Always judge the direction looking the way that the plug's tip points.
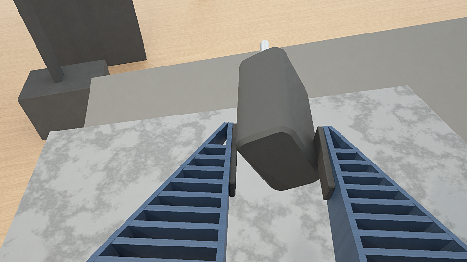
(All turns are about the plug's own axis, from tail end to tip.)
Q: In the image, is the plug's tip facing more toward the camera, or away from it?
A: away
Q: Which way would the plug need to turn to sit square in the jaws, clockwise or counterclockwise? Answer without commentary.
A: clockwise
